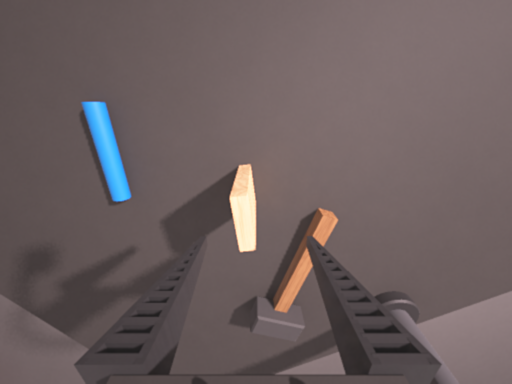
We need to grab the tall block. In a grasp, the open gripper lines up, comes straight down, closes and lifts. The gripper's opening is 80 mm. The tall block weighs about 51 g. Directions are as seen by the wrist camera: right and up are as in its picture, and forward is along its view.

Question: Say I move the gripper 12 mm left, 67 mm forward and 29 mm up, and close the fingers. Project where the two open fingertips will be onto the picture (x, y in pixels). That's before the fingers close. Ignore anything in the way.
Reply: (211, 200) and (281, 200)

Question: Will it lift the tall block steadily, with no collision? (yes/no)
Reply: yes

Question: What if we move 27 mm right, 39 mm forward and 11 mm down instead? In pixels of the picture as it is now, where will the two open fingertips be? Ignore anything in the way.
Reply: (243, 242) and (323, 242)

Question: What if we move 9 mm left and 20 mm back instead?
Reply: (186, 248) and (300, 247)
